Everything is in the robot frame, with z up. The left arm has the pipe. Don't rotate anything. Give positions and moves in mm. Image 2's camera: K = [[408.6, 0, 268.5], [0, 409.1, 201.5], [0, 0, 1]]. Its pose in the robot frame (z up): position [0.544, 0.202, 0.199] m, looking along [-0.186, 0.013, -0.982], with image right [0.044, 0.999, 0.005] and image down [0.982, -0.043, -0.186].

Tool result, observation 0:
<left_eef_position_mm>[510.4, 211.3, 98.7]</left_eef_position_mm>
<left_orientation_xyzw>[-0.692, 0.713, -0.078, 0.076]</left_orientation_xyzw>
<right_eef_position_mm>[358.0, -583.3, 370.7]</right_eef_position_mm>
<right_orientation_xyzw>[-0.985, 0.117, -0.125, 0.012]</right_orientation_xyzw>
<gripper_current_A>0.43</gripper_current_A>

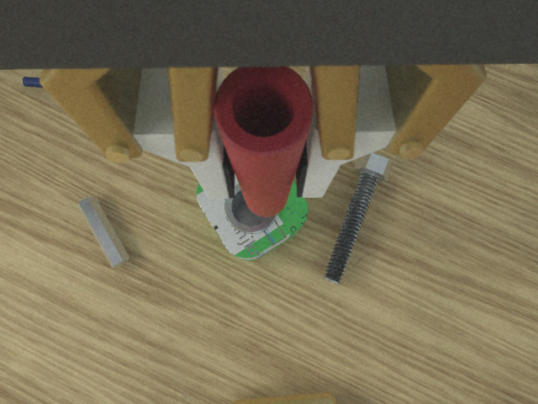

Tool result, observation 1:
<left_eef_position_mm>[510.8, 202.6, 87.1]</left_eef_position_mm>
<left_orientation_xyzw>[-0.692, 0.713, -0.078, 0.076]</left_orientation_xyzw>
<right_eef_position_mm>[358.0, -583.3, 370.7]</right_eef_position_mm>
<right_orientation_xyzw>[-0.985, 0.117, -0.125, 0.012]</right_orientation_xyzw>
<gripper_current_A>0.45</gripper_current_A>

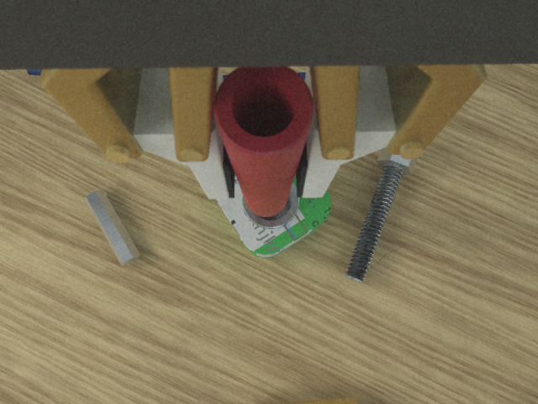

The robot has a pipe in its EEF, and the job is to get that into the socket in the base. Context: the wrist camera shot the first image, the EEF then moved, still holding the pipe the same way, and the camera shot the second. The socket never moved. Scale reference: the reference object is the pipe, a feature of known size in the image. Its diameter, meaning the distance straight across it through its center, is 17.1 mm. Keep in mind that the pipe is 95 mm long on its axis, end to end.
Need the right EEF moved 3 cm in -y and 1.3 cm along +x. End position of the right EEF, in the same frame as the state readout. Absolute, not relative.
[371.0, -613.3, 370.7]
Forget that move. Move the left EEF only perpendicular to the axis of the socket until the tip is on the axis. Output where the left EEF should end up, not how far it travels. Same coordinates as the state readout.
[510.7, 204.5, 87.1]
